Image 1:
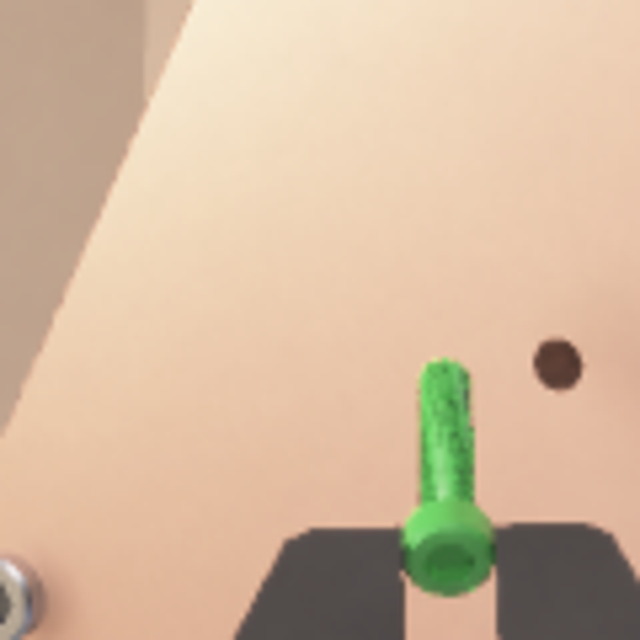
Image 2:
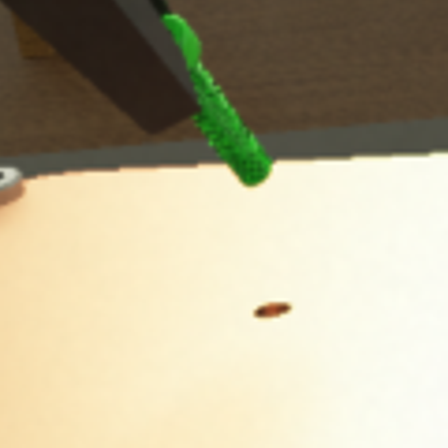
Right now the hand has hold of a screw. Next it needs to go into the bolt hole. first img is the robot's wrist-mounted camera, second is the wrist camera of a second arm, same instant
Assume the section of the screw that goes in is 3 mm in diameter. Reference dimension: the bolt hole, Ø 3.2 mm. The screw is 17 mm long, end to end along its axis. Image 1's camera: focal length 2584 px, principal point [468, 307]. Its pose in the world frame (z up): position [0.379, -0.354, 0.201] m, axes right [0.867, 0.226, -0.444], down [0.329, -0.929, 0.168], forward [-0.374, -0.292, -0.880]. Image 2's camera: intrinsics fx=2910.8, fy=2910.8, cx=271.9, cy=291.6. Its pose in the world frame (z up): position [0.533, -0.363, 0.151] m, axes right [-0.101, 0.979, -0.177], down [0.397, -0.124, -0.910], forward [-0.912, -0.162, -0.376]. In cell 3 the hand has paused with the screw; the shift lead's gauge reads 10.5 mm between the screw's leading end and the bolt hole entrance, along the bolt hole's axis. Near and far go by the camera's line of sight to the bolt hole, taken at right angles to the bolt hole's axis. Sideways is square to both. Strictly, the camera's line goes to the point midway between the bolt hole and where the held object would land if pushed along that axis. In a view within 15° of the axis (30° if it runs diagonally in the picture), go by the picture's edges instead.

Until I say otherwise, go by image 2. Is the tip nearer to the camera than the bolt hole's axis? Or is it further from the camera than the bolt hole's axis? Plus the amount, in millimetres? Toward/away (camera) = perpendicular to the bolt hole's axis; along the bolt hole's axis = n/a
further, 2.2 mm
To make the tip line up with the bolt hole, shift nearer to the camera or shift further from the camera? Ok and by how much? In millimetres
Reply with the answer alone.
nearer, 2.2 mm
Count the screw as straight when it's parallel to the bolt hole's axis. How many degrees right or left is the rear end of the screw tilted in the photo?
17° left.
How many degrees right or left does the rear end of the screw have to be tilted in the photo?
17° right.
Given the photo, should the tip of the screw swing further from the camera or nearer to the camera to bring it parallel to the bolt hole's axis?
nearer
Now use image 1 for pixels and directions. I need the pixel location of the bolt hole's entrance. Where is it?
[557, 364]
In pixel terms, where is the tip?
[444, 379]
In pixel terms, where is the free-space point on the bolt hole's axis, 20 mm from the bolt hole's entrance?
[398, 437]
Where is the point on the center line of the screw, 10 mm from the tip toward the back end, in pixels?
[447, 481]
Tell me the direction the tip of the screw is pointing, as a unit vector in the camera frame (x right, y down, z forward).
[-0.02, -0.51, 0.86]
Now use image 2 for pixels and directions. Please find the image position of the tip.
[256, 173]
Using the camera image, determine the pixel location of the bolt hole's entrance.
[272, 310]
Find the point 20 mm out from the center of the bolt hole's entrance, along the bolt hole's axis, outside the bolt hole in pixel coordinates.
[225, 67]
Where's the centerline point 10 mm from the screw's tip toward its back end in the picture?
[200, 97]
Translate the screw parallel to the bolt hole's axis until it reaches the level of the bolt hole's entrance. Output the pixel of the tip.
[280, 297]
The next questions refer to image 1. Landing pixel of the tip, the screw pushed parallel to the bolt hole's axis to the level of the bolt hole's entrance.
[525, 345]
